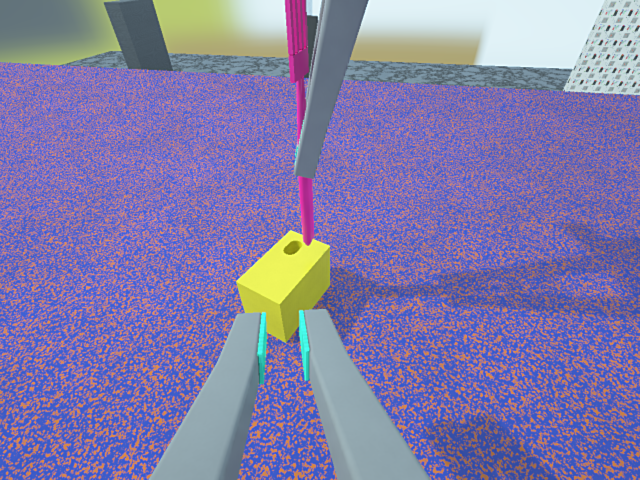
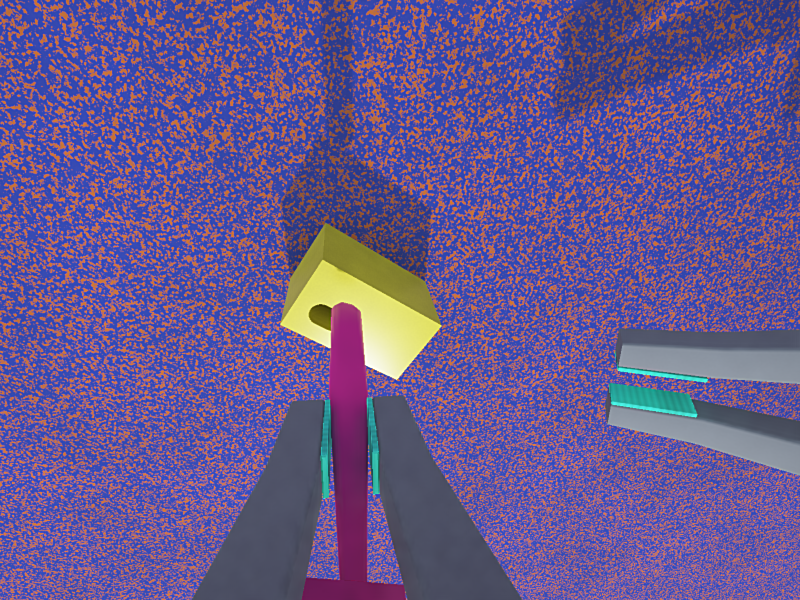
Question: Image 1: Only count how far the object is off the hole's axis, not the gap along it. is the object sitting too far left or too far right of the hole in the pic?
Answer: too far right

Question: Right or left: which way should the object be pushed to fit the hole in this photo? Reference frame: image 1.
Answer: It should be pushed to the left.

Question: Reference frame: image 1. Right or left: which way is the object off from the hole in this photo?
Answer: It's off to the right.

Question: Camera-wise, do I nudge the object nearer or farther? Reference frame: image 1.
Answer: farther

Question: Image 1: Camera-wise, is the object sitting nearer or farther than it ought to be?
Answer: nearer

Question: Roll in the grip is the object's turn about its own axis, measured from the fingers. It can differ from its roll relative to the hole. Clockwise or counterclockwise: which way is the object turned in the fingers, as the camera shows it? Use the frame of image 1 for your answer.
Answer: clockwise

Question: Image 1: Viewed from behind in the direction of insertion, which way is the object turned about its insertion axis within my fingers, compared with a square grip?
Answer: Clockwise

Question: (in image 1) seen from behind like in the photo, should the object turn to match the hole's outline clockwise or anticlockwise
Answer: clockwise
